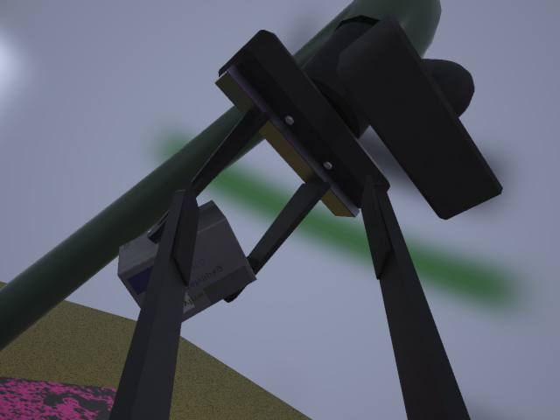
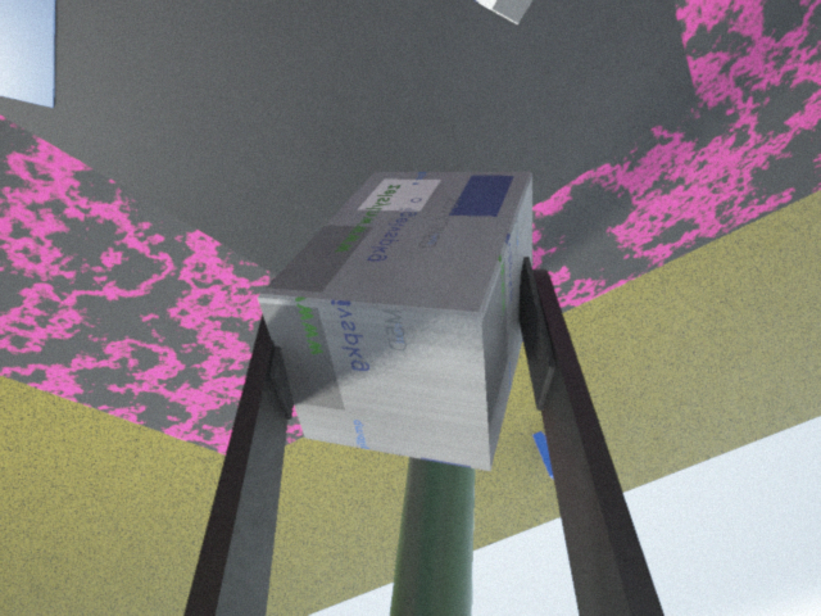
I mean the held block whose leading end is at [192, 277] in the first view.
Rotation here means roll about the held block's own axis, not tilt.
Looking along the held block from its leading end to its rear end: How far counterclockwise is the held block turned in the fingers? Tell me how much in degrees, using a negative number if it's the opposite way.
-19
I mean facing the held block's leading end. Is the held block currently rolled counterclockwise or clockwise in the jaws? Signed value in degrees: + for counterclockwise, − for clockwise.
-19
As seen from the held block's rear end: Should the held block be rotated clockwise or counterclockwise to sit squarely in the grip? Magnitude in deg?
clockwise, 19°
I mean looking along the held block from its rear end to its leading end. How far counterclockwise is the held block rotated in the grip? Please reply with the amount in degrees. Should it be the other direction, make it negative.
19
